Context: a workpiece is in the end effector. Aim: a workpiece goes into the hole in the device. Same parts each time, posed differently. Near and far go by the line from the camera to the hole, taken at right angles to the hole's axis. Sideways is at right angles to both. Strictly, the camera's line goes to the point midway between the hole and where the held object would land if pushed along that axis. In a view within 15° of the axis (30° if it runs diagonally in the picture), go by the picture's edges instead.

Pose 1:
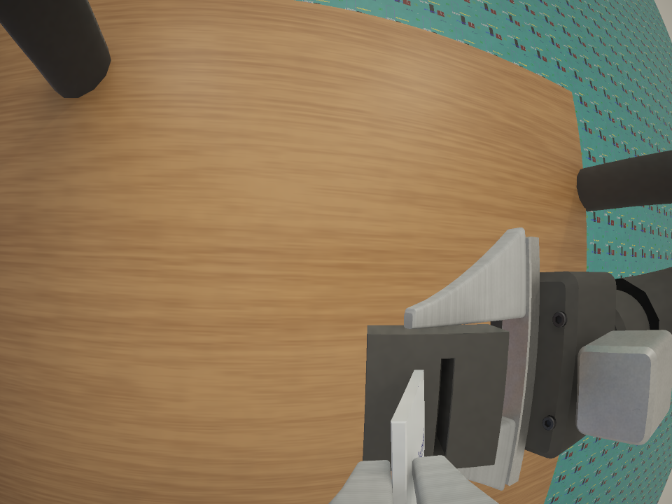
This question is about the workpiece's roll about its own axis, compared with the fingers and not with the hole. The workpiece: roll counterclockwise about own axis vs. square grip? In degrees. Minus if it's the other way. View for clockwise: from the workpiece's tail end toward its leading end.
0

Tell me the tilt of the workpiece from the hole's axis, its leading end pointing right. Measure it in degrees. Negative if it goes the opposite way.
+11

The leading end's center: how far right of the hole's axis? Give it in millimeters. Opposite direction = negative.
-6
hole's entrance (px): (444, 410)

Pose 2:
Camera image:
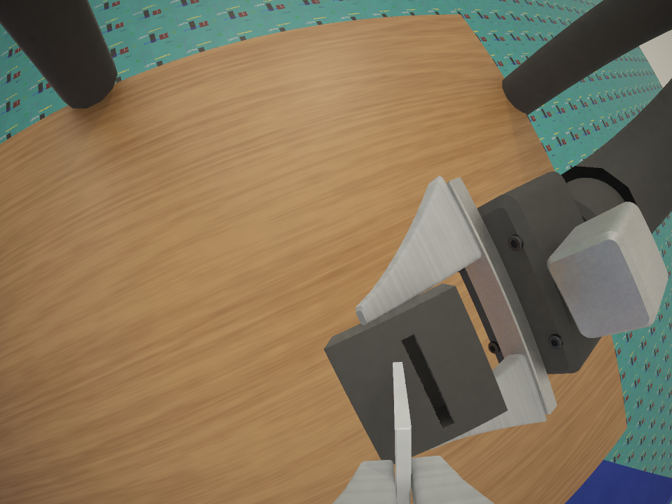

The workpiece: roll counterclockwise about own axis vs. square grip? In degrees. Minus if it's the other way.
0

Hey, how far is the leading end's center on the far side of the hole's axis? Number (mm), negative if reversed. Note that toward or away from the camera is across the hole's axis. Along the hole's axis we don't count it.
+3

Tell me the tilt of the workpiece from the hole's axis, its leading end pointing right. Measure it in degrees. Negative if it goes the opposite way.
+2

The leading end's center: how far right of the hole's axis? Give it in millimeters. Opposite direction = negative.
-8
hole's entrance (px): (429, 384)

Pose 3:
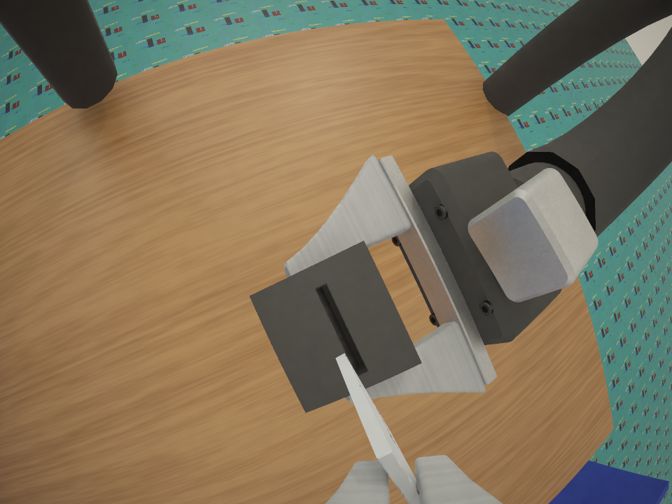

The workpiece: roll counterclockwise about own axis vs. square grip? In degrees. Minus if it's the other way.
+23

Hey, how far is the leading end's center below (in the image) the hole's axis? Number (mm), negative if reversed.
+13

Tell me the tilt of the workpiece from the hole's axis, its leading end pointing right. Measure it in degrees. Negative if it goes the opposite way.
-15

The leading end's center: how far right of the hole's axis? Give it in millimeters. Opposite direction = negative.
+6
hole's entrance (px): (341, 331)
